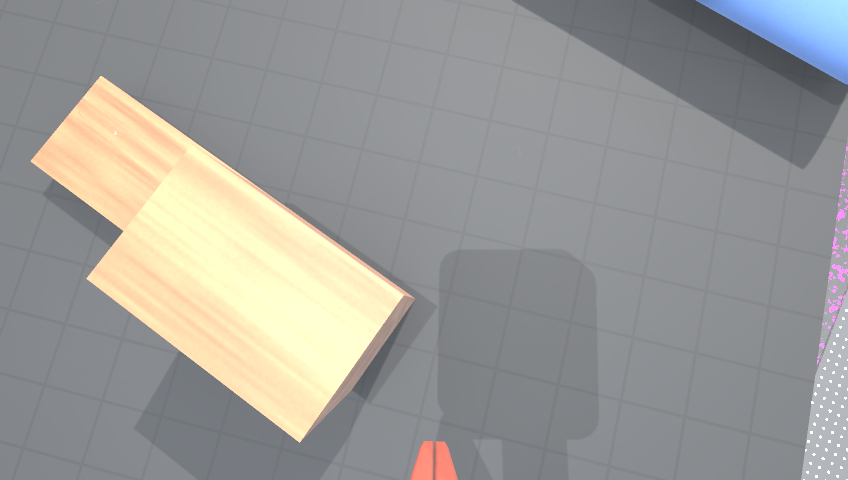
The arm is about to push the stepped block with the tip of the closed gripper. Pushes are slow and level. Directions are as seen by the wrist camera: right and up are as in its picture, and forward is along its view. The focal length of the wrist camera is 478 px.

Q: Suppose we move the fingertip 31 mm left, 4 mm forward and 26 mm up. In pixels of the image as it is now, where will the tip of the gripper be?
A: [288, 312]

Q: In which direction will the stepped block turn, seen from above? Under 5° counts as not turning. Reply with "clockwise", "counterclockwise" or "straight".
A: straight
